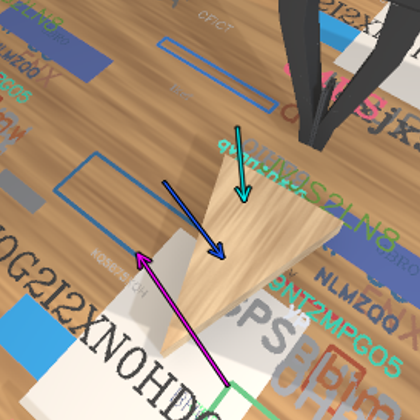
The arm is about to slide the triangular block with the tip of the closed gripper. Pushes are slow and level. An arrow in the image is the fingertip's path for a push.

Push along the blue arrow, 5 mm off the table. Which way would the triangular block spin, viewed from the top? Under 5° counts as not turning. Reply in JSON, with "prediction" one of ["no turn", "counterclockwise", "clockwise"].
{"prediction": "counterclockwise"}
